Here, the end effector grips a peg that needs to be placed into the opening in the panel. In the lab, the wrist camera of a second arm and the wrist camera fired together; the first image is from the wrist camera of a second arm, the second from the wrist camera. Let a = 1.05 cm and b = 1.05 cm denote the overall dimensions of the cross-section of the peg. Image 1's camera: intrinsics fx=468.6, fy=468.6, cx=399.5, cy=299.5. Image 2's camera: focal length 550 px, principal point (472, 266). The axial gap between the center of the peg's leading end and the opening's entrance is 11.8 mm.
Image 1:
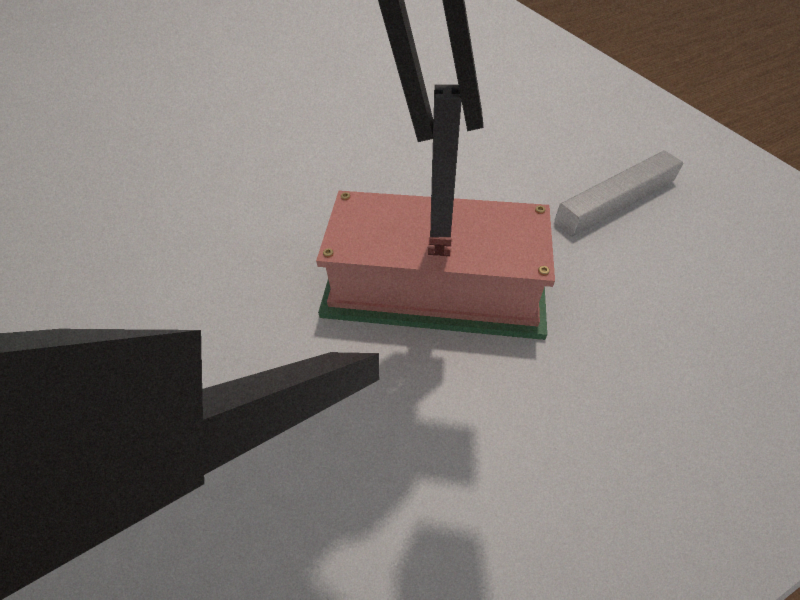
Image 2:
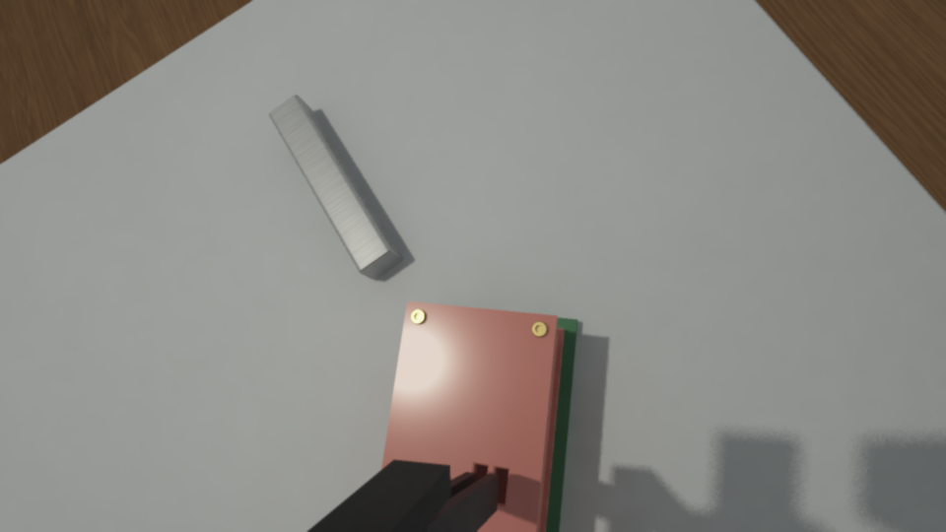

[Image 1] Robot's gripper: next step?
Turn the peg 5° clockwise, as seen from its tail end. Then push it straight in.
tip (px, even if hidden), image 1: (440, 230)
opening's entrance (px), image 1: (439, 246)
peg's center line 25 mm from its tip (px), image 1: (442, 192)
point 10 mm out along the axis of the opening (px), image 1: (440, 233)
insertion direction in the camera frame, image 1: [0.03, 0.59, 0.80]
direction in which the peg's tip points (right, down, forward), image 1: [0.03, 0.59, 0.80]
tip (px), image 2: (481, 490)
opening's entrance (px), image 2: (489, 485)
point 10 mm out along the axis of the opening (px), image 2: (483, 489)
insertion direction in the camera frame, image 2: [0.22, 0.23, 0.95]
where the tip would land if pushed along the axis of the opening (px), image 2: (489, 485)
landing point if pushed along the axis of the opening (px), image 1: (439, 246)
